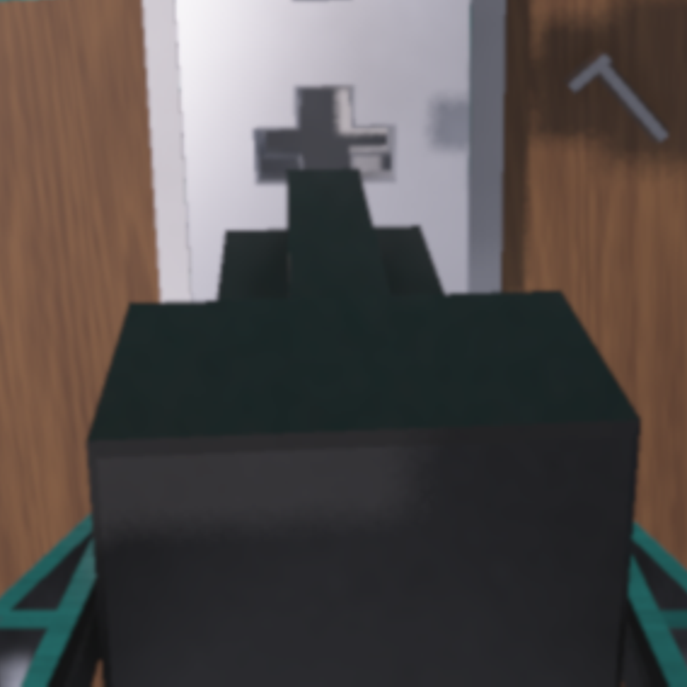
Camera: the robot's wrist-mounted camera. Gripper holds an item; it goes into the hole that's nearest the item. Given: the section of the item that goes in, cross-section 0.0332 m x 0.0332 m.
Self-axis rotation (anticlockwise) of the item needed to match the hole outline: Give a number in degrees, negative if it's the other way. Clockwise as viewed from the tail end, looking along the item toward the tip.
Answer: +0.9
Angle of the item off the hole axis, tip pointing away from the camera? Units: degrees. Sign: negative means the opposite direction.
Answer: -1.3
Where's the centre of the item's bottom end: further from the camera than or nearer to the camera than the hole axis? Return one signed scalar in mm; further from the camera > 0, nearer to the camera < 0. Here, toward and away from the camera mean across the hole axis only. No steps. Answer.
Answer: -5.5
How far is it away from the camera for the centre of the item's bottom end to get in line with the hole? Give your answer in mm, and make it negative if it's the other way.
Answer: +5.5
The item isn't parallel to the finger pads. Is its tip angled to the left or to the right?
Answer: Left
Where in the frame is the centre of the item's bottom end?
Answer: x=323, y=261
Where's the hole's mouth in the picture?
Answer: x=325, y=155
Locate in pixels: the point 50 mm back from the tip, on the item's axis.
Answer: x=340, y=413
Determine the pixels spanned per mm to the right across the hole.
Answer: 4.0
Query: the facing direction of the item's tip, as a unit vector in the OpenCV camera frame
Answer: [-0.07, -0.25, 0.97]
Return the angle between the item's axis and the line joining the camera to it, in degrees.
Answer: 22.6°
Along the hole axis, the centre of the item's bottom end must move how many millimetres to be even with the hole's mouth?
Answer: 87.8 mm
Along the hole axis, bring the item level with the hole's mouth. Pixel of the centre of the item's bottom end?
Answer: x=325, y=133
